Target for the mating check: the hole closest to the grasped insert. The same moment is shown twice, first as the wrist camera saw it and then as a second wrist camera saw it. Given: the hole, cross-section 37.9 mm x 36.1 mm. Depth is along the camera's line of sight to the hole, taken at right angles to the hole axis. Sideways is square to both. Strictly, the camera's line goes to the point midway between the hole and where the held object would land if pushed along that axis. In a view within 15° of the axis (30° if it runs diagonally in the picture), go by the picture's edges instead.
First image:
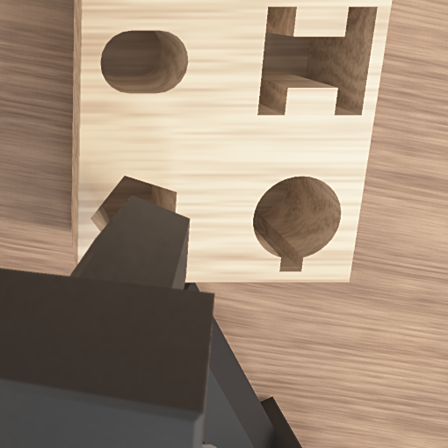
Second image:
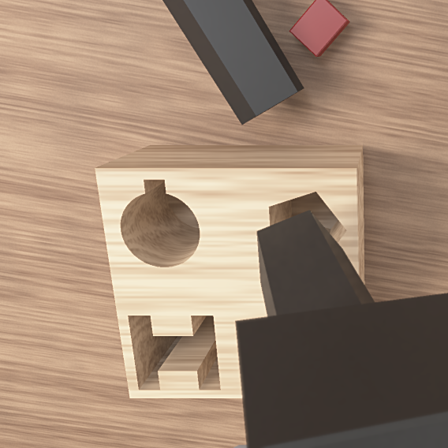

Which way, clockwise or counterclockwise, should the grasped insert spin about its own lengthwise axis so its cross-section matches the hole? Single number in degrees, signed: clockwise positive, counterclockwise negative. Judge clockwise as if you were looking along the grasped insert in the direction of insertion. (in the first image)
0
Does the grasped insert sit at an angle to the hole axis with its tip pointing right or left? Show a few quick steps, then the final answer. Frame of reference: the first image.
Tip at [145, 243]
50 mm back along its center line: [122, 295]
If it were straight, that would be at [170, 303]
The difference has a component of 40.8 px left
At about 3.28 px/mm, that's 40.8 / 3.28 = 12.4 mm
Its rear end leans asin(12.4 / 50) = 14° that way, so its tip points right
So: Right
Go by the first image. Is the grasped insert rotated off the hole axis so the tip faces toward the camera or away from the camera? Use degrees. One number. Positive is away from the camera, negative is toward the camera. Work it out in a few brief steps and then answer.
Tip at [145, 243]
50 mm back along its center line: [122, 295]
If it were straight, that would be at [170, 303]
The difference has a component of 21.4 px toward the camera
At about 2.96 px/mm, that's 21.4 / 2.96 = 7.2 mm
Its rear end leans asin(7.2 / 50) = 8° that way, so its tip points away from the camera
So: 8
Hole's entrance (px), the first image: [137, 218]
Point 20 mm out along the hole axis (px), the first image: [144, 234]
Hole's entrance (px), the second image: [304, 230]
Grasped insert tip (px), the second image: [296, 253]
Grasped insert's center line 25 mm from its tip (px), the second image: [306, 277]
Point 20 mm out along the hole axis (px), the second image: [298, 244]
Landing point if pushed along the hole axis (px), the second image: [306, 231]
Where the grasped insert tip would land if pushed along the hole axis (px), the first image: [134, 217]
